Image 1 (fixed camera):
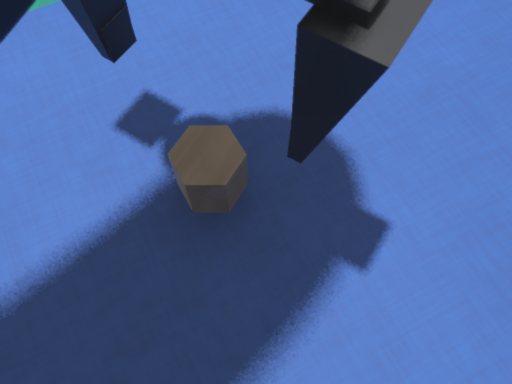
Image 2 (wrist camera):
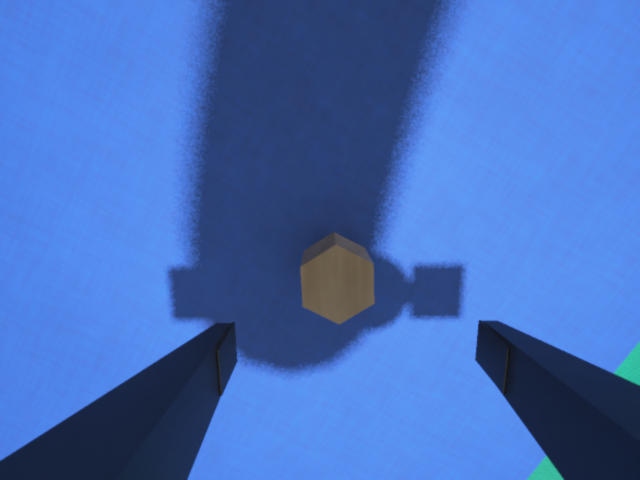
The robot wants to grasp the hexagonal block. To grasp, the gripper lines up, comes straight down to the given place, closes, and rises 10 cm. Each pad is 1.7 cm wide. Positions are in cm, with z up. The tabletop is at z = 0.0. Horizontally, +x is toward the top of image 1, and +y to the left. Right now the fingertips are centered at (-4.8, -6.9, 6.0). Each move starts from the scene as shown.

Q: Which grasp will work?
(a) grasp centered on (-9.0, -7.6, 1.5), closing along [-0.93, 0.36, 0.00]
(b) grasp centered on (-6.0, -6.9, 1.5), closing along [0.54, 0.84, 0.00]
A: (b)

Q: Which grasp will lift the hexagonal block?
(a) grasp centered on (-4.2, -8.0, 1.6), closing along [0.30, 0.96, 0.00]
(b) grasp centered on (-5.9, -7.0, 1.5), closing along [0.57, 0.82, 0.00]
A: (b)

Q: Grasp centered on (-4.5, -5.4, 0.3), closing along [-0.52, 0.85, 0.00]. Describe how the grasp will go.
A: It slips out as the fingers close.

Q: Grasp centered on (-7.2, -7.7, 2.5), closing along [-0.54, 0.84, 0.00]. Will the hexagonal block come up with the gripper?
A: Yes

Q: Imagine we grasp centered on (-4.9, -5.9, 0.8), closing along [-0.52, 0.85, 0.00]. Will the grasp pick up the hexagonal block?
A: Yes.

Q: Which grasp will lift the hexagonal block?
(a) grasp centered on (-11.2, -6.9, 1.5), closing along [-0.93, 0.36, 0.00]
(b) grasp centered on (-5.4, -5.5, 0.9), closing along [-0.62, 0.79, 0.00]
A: (b)

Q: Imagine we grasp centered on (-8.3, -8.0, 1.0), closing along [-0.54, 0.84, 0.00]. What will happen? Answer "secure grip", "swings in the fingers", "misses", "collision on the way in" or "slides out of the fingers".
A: slides out of the fingers

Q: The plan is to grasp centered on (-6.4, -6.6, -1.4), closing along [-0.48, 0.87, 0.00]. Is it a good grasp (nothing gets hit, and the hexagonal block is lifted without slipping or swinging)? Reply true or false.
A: false

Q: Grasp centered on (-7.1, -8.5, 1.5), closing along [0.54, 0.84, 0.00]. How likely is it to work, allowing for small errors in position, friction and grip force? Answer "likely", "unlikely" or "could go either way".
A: likely
